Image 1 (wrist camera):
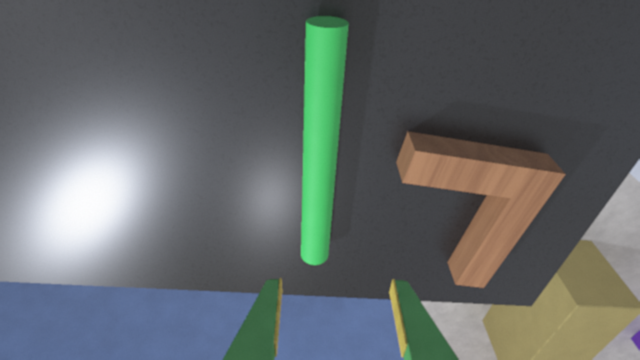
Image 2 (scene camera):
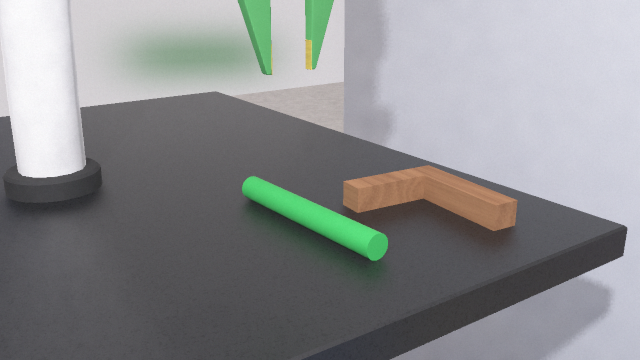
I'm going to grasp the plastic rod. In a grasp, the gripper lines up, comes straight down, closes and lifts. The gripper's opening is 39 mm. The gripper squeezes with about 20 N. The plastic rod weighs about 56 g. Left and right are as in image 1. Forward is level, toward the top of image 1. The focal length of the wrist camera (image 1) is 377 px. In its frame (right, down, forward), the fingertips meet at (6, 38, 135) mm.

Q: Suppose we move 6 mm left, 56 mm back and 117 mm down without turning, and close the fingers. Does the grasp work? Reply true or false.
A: true
